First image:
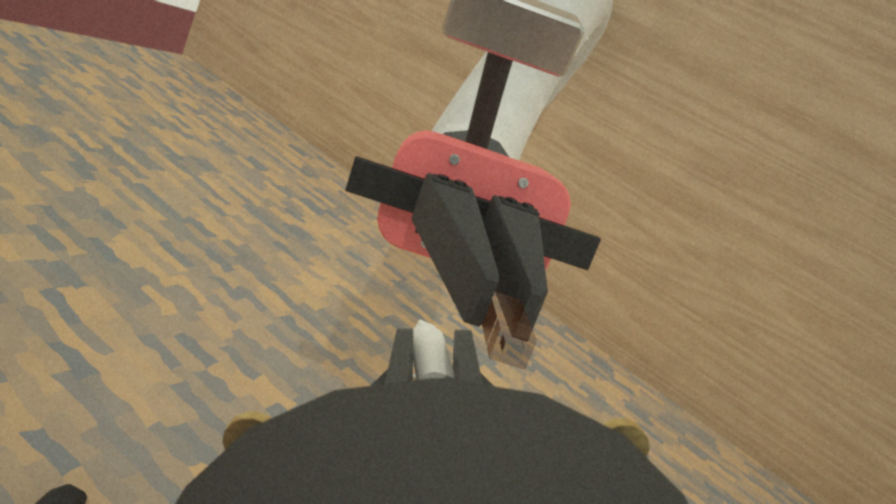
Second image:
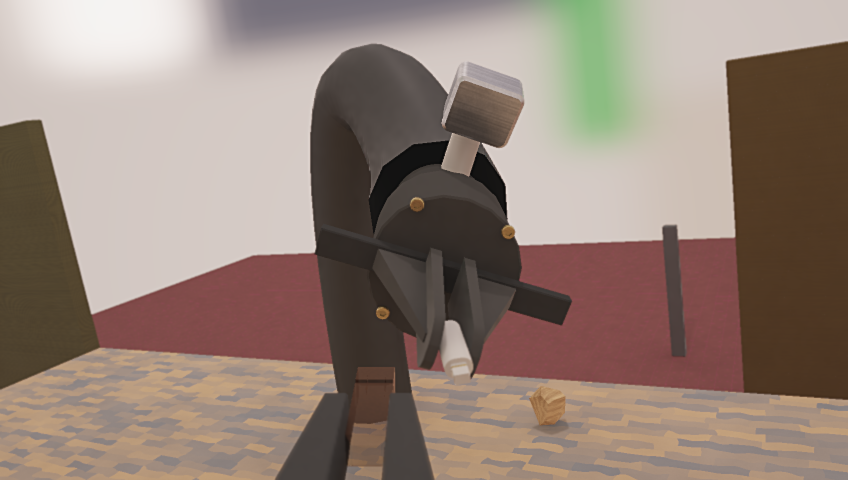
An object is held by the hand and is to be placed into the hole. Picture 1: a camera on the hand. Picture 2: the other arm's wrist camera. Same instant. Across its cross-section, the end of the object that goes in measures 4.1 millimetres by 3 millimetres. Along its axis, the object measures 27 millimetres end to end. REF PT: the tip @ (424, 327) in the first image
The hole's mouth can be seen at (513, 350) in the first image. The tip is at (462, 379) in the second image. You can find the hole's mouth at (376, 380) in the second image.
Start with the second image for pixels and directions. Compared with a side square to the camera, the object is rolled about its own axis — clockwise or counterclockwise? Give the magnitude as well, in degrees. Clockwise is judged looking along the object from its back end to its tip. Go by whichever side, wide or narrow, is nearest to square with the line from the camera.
Counterclockwise, 8°

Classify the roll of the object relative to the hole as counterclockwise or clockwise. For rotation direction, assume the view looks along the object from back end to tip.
Clockwise

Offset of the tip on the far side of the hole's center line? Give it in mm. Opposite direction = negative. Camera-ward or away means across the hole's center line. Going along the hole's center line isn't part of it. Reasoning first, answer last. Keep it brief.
The second image: tip at (462, 379), hole at (376, 380)
The first image: tip at (424, 327), hole at (513, 350)
Let g be the gap along the axis, d the offset away from the second image's camera, and s the offset to the right in the second image
s ≈ 21.4 mm
In the second image it looks 2.8 mm out along the axis: 0.52 g - 0.85 d + 0.11 s = 2.8
In the first image it looks -10.3 mm out along the axis: 0.44 g + 0.73 d - 0.52 s = -10.3
Solving: g = 1.4 mm, d = 0.3 mm
Answer: 0.3

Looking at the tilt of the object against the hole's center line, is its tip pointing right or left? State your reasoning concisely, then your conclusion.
Tip at (462, 379)
20 mm back along its center line: (450, 341)
If it were straight, that would be at (458, 341)
The difference has a component of 7.6 px left
At about 3.56 px/mm, that's 7.6 / 3.56 = 2.1 mm
Its back end leans asin(2.1 / 20) = 6° that way, so its tip points right
Answer: Right

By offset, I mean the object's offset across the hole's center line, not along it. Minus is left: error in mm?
21.4 mm

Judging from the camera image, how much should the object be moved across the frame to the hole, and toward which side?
21.4 mm toward the left

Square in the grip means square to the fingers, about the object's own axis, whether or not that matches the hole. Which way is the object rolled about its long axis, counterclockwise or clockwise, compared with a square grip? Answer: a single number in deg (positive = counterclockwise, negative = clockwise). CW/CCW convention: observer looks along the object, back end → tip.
-25
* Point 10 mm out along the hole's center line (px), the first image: (519, 370)
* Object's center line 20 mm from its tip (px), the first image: (434, 370)
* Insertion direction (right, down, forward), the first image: [-0.01, -0.25, 0.97]
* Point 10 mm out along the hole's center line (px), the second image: (379, 360)
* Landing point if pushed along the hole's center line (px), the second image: (462, 382)
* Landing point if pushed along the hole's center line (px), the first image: (424, 325)
